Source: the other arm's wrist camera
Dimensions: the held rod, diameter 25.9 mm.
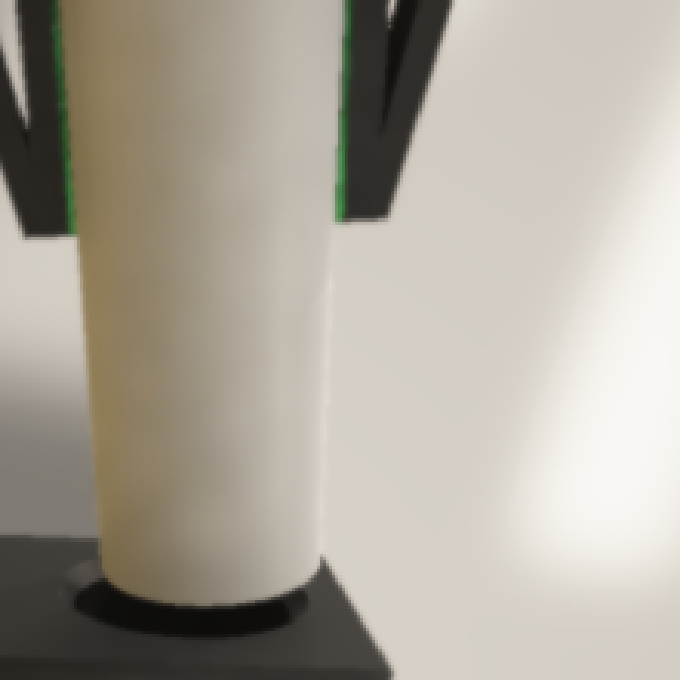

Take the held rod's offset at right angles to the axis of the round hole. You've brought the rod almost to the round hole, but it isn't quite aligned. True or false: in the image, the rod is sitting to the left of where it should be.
False
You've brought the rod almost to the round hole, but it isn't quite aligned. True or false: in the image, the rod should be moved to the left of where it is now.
True
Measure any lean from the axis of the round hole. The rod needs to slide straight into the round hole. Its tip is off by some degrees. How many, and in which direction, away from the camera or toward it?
5 degrees, away from the camera.
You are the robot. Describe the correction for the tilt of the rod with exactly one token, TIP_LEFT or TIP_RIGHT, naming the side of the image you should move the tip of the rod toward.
TIP_LEFT
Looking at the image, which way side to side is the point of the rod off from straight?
Right
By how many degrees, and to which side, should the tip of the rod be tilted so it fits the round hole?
5° to the left
